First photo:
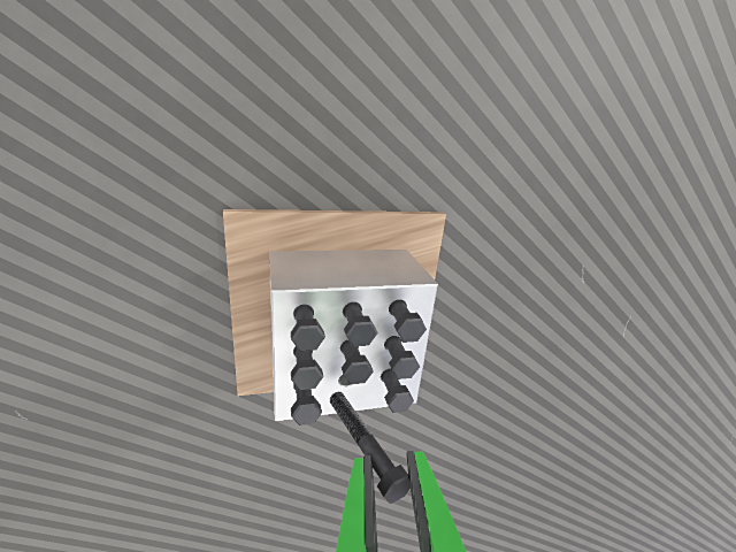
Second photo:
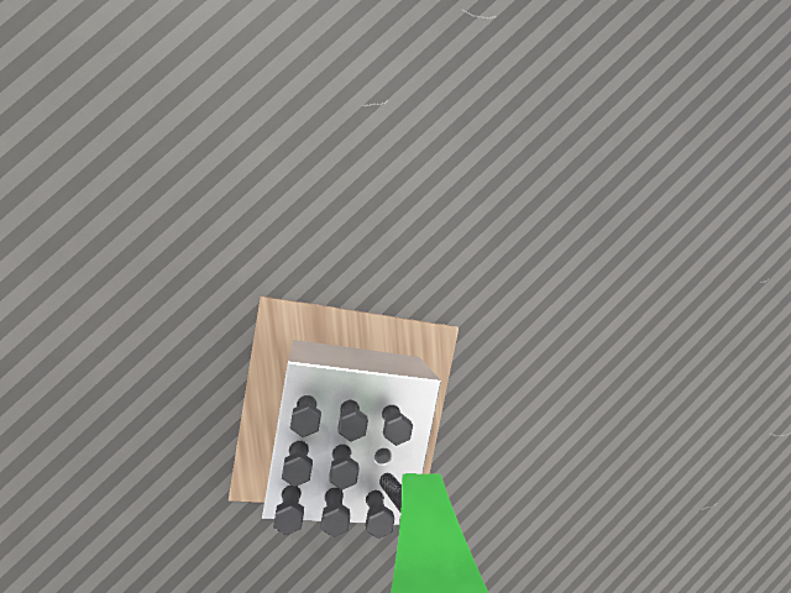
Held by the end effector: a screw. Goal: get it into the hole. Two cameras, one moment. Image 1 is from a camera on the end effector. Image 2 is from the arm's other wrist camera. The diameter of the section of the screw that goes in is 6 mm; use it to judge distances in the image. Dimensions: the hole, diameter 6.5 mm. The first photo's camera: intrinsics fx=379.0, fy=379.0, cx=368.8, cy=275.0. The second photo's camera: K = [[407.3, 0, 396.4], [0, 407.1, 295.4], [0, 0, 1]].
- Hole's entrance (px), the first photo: (347, 380)

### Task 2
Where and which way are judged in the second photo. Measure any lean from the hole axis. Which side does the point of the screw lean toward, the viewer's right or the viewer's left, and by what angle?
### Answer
The viewer's left, 8°

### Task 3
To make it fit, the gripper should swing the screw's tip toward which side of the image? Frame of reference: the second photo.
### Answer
Right

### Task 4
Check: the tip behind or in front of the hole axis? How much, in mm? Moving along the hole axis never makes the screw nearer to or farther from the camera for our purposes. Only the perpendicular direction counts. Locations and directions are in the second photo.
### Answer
Behind, 5.7 mm
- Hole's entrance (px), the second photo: (382, 456)
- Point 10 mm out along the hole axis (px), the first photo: (352, 398)
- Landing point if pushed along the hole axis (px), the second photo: (383, 470)
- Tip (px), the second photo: (387, 480)
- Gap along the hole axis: 7.0 mm

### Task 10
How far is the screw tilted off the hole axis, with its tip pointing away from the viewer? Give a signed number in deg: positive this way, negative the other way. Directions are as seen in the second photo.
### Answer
15

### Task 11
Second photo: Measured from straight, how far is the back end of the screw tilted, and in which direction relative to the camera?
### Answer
15°, toward the camera
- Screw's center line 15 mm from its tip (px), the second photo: (396, 492)
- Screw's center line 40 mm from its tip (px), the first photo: (396, 485)
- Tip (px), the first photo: (336, 397)
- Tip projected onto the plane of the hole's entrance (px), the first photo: (332, 384)
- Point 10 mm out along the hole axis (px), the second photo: (387, 470)

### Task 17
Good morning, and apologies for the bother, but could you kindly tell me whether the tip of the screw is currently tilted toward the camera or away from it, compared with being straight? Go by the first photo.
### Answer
Toward
